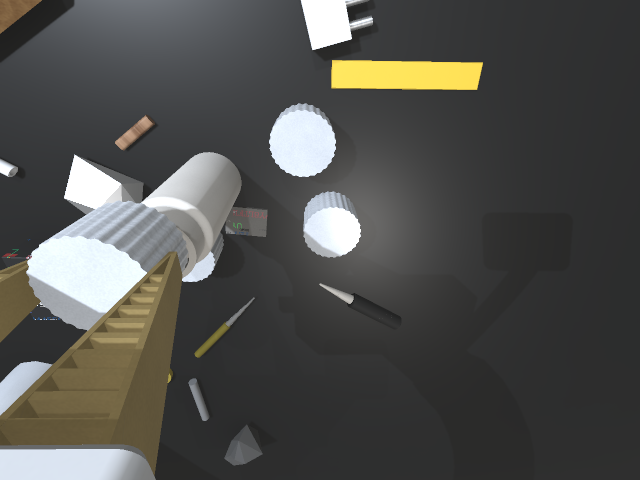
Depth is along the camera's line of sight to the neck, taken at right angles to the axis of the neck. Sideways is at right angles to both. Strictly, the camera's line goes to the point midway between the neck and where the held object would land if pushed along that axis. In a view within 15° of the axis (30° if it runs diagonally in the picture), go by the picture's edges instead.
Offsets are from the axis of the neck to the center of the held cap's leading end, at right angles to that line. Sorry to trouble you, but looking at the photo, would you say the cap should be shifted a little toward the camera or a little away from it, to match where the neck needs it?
away
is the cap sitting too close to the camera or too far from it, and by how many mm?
too close to the camera, 7 mm
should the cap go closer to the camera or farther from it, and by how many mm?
farther from the camera, 7 mm
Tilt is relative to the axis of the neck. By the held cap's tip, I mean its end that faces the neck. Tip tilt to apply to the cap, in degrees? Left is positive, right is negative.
+3°
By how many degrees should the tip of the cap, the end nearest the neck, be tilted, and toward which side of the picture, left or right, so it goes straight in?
3° to the left
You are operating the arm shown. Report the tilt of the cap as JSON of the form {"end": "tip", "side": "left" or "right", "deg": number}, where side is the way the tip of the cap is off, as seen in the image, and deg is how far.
{"end": "tip", "side": "right", "deg": 3}
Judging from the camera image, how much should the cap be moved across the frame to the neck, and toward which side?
8 mm toward the right
